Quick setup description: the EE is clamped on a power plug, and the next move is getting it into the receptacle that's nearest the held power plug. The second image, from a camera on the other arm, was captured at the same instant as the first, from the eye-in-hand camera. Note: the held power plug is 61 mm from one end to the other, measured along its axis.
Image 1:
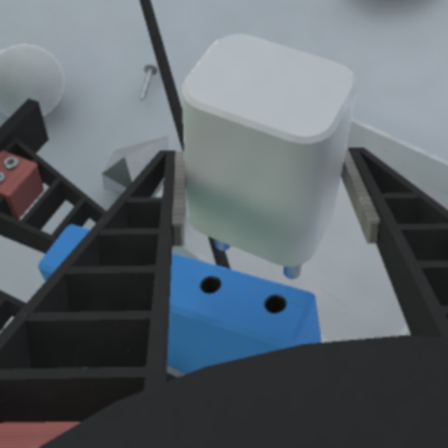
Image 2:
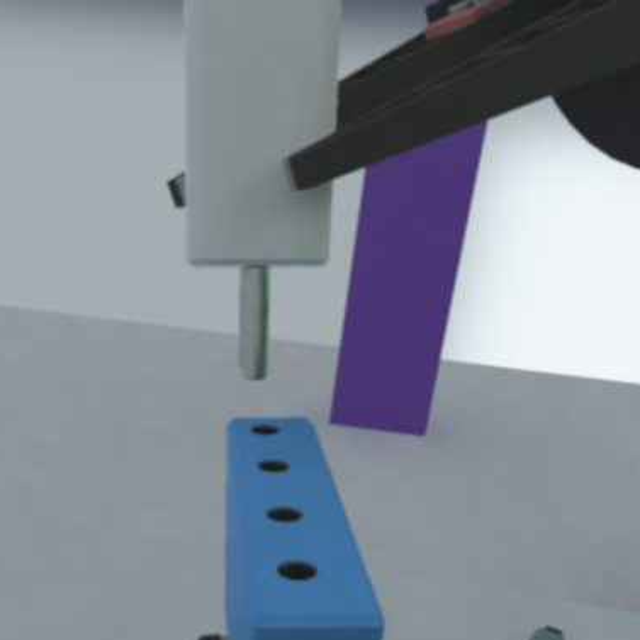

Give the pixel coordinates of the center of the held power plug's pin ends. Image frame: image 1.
(257, 258)
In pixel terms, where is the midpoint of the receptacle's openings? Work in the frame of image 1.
(242, 294)
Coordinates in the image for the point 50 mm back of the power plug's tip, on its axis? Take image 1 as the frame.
(267, 120)
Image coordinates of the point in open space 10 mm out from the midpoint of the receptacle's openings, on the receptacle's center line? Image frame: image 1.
(236, 270)
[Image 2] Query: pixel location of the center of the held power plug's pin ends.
(252, 374)
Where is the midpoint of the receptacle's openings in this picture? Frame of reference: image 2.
(269, 447)
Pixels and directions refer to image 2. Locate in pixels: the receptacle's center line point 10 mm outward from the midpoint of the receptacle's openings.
(271, 395)
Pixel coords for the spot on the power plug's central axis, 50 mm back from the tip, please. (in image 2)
(258, 70)
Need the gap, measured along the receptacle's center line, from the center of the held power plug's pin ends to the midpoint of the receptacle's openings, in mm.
12.7 mm
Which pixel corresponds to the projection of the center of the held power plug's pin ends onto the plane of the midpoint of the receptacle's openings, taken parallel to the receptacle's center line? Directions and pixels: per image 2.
(250, 438)
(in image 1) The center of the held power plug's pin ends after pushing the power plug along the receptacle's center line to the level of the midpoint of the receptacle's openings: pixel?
(263, 289)
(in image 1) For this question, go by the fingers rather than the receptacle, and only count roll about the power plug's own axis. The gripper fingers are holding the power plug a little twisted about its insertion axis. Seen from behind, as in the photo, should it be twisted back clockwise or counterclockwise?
Counterclockwise
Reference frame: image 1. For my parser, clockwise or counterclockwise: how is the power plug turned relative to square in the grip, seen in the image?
clockwise
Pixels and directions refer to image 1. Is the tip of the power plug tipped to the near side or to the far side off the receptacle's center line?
far side
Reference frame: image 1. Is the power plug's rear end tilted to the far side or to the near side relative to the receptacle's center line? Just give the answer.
near side
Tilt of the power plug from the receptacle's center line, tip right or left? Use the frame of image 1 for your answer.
left
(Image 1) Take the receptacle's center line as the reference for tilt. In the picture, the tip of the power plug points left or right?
left
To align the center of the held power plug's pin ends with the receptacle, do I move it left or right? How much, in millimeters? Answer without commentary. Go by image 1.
left, 5.8 mm
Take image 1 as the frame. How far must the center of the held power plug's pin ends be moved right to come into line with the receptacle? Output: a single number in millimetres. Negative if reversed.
-5.8
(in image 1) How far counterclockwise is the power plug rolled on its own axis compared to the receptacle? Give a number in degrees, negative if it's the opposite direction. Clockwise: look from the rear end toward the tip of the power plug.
-1
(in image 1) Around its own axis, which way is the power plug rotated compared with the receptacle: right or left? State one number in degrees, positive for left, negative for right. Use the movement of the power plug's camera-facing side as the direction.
1
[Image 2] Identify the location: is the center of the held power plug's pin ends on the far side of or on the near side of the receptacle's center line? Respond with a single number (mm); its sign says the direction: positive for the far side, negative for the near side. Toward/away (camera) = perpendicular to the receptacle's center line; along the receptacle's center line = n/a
4.4
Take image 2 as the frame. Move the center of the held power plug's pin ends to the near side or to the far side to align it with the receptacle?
near side
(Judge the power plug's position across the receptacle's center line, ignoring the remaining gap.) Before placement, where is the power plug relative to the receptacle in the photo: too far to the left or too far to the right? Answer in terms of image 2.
It's too far to the left.
